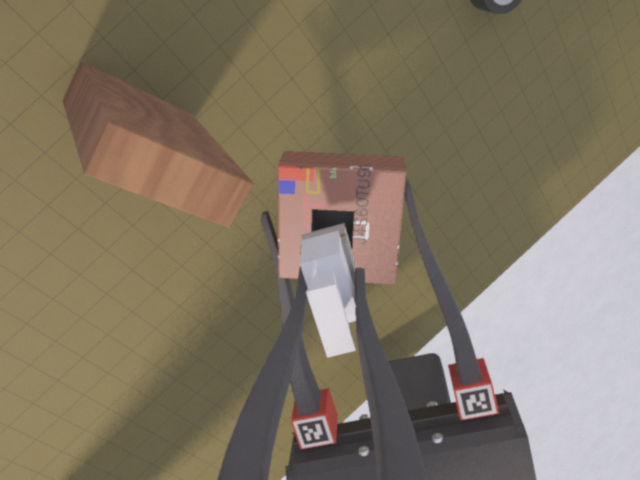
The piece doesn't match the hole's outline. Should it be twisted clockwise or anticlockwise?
clockwise
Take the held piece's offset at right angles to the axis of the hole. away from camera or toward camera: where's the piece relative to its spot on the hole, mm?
toward camera, 2.6 mm
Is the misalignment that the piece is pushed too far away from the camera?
No
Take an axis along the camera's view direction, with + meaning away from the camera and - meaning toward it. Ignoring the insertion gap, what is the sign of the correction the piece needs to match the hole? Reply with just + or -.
+
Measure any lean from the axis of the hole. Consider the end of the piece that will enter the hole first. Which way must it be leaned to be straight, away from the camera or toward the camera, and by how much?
Toward the camera, 6°
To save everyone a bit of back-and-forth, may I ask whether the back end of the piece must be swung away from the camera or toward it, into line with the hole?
Away
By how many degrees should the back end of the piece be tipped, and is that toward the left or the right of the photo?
4°, toward the left.
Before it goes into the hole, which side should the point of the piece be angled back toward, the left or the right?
It should be angled back toward the right.
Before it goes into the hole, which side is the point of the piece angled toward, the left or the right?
It's angled toward the left.
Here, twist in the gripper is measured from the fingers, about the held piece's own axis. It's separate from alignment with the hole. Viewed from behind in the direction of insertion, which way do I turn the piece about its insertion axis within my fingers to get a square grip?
Clockwise
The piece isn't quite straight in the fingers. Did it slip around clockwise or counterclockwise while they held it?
It slipped around counterclockwise, 18 degrees.
